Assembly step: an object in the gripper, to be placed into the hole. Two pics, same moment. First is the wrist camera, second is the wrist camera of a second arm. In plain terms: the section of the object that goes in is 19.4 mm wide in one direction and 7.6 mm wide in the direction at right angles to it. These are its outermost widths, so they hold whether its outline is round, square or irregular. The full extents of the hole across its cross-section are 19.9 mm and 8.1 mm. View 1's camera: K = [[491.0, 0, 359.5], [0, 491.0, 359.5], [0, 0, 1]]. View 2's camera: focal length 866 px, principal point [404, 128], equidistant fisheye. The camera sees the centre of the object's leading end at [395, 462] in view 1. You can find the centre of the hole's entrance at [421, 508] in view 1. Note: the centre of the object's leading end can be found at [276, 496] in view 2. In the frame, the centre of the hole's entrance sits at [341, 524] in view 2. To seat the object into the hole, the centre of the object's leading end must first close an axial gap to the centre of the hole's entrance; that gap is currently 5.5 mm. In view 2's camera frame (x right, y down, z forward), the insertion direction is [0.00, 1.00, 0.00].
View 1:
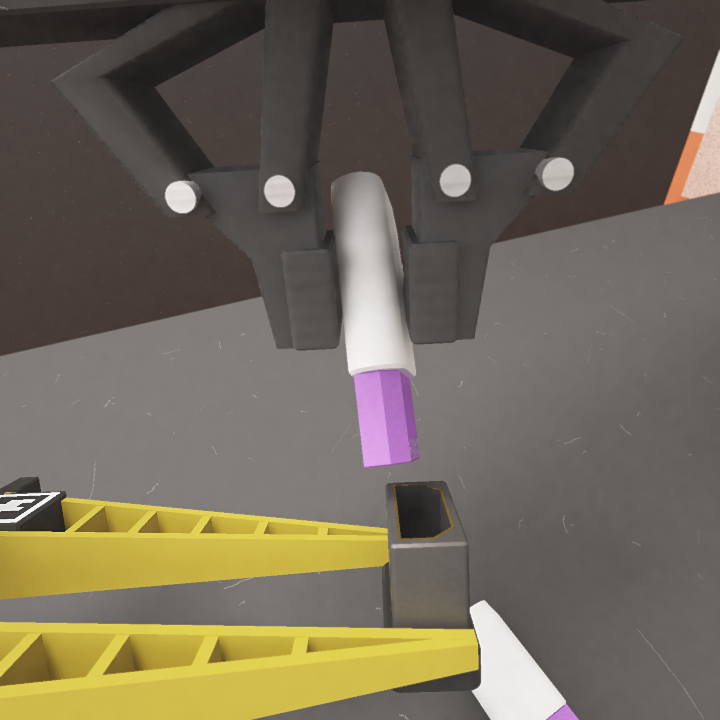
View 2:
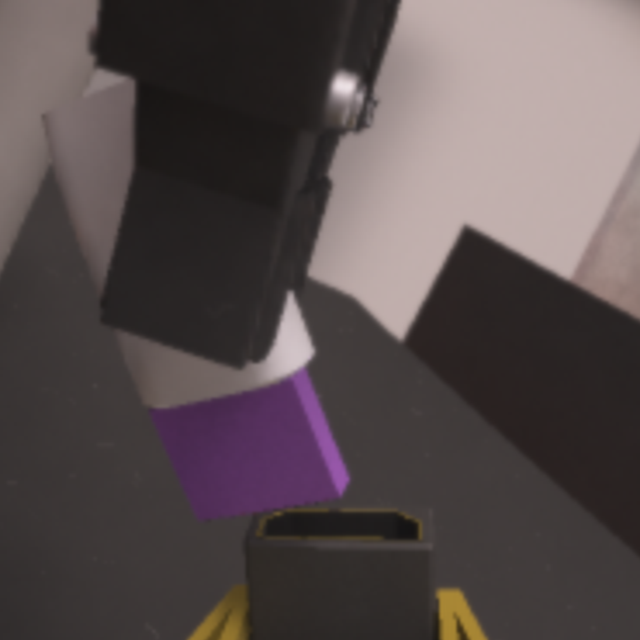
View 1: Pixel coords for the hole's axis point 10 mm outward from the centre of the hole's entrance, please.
[419, 452]
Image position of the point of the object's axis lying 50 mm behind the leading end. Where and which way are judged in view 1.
[365, 213]
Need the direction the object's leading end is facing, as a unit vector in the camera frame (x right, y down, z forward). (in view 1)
[0.11, 0.98, -0.17]
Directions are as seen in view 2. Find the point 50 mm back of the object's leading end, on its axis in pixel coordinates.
[128, 112]
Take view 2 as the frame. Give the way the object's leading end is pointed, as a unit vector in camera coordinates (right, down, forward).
[0.32, 0.95, 0.07]
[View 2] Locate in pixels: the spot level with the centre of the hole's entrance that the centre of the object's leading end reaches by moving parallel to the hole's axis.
[278, 535]
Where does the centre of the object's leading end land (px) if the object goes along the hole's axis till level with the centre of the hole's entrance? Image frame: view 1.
[397, 490]
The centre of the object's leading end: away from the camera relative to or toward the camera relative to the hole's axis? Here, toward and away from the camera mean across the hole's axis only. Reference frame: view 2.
toward
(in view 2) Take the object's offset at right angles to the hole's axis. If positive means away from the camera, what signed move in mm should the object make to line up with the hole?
+2.9 mm
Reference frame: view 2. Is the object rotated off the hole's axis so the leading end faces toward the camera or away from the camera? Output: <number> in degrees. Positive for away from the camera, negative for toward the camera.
2
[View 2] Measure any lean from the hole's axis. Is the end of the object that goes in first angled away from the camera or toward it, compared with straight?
away
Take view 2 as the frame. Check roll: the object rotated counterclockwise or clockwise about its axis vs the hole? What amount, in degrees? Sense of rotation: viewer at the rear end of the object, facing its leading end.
clockwise, 10°
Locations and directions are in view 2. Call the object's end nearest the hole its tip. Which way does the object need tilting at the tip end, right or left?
Left
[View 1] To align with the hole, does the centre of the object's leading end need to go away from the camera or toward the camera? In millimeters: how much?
toward, 7.4 mm
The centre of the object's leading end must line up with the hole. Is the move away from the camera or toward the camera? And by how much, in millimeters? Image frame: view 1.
toward, 7.4 mm
